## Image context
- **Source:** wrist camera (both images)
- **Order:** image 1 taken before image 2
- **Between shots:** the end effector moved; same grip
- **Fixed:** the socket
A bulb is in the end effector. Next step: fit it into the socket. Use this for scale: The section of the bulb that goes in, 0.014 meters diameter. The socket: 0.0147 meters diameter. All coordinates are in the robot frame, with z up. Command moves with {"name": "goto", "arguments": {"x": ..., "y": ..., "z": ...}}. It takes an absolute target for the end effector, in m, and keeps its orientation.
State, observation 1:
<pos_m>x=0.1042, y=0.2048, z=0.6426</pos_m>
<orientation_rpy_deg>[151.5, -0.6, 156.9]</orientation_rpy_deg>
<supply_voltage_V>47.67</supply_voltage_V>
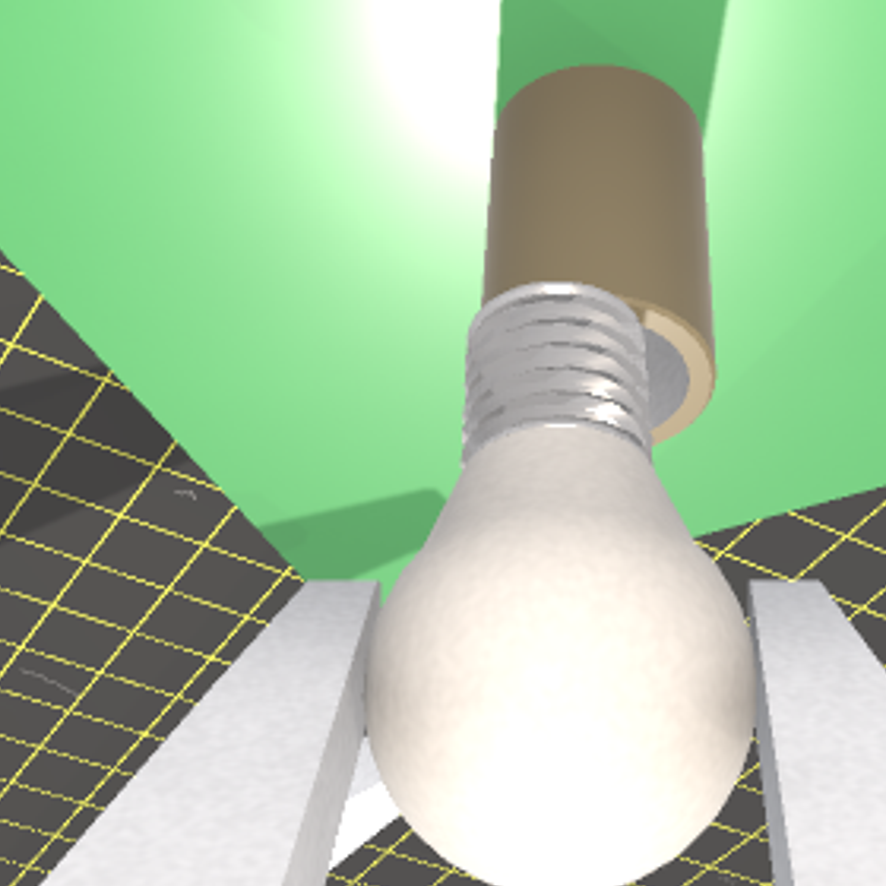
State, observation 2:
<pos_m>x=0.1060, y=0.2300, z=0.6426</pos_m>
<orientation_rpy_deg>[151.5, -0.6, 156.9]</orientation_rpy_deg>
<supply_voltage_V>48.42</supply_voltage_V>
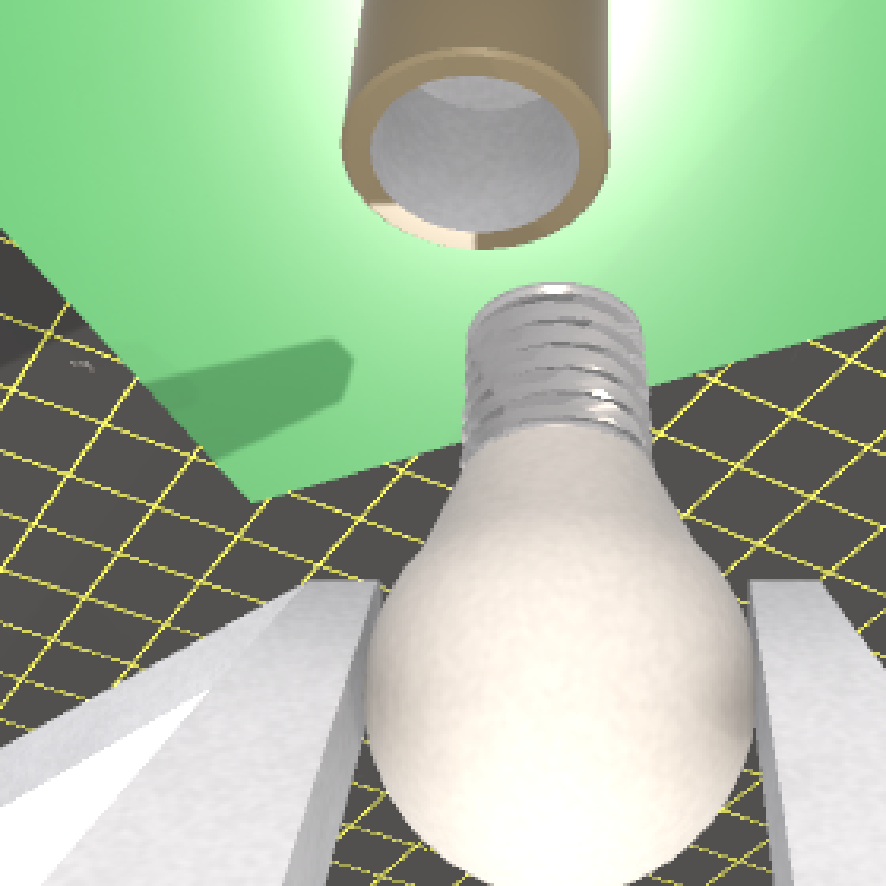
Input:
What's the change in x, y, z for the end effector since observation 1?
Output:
x=0.0018, y=0.0252, z=0.0000

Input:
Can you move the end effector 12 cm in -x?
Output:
{"name": "goto", "arguments": {"x": -0.0140, "y": 0.2300, "z": 0.6426}}
